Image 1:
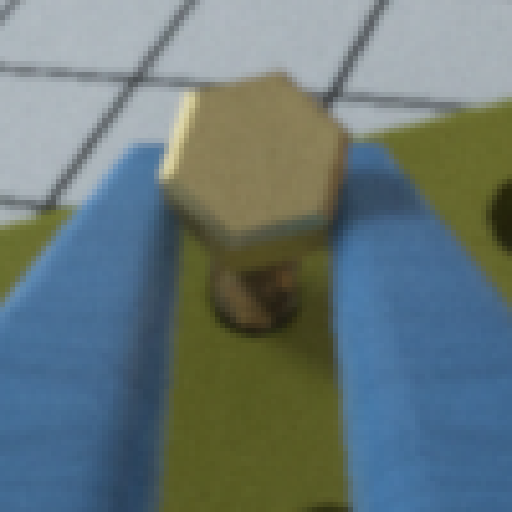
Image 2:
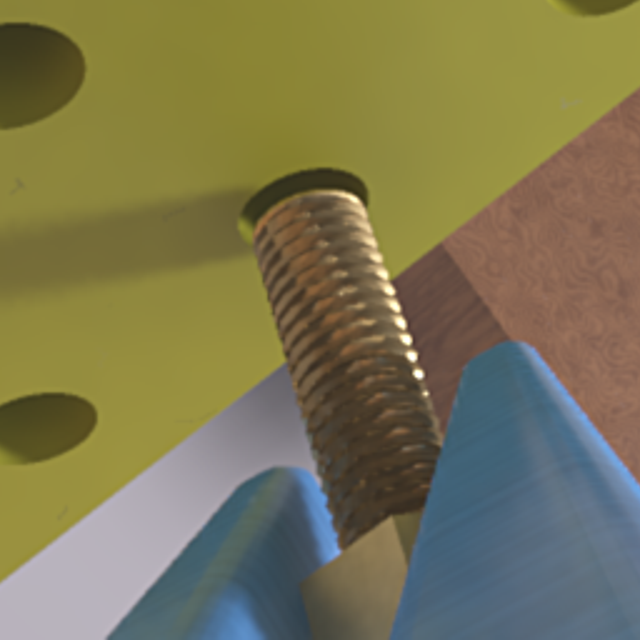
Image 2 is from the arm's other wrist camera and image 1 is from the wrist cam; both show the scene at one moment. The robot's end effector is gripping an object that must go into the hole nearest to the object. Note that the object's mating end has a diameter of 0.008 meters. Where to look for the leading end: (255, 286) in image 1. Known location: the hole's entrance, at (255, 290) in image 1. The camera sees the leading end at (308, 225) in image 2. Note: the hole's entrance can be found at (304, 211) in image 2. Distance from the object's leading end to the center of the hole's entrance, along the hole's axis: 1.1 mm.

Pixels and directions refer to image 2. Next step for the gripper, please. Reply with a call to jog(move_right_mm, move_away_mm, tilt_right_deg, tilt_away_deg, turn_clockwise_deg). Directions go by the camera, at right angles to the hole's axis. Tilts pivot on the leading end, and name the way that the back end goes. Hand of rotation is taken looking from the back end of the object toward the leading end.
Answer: jog(0.0, -0.1, 0, 0, 0)
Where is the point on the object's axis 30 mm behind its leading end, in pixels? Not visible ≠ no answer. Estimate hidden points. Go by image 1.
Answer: (256, 166)
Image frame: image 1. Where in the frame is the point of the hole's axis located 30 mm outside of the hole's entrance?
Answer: (255, 172)
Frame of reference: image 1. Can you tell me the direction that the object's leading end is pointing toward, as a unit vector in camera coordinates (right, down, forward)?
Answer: [0.00, 0.37, 0.93]
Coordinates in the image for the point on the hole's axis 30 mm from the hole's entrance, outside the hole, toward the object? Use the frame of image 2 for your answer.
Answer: (432, 615)
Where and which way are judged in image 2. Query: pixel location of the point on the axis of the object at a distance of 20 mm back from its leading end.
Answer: (389, 482)
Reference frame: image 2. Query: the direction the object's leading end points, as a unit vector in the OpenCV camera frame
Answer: [-0.34, -0.71, 0.62]
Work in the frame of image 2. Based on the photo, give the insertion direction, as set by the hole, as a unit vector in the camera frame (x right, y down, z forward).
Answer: [-0.34, -0.71, 0.62]
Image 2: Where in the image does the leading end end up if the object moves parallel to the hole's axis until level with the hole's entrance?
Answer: (304, 212)
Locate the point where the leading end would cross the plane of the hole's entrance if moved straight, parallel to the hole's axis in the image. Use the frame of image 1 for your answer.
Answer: (255, 289)
